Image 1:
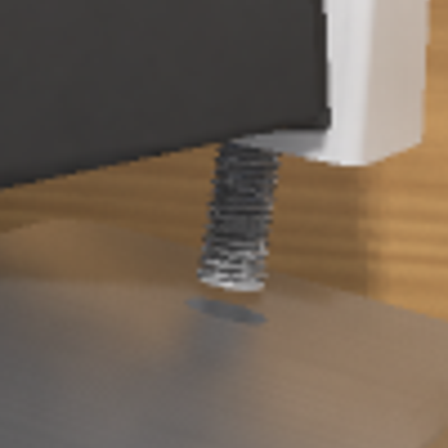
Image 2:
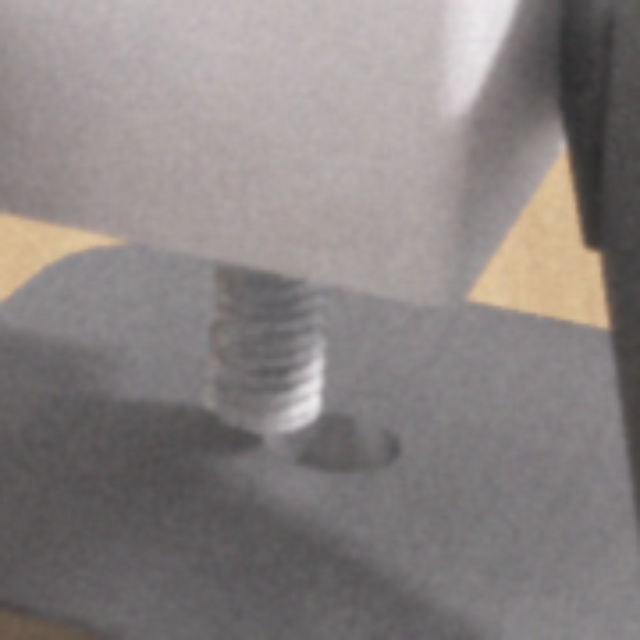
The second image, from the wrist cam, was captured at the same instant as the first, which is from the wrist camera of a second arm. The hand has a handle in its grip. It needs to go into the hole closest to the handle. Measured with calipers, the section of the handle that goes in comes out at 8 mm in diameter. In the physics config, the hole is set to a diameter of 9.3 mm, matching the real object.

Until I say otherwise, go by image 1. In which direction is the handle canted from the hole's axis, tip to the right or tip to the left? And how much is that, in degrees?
4 deg right
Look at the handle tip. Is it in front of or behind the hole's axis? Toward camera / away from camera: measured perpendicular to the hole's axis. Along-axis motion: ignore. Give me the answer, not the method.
behind
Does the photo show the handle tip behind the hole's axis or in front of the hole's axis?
behind
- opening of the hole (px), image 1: (226, 311)
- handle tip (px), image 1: (229, 282)
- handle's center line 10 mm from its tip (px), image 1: (242, 195)
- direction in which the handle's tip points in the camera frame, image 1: [-0.15, 0.99, -0.04]
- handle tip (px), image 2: (262, 406)
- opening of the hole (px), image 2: (333, 442)
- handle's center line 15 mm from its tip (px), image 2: (278, 203)
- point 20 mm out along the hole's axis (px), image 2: (358, 164)
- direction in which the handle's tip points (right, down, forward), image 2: [-0.07, 0.97, 0.25]
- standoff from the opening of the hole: 2.2 mm
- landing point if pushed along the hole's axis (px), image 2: (259, 436)
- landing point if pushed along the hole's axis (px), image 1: (225, 301)
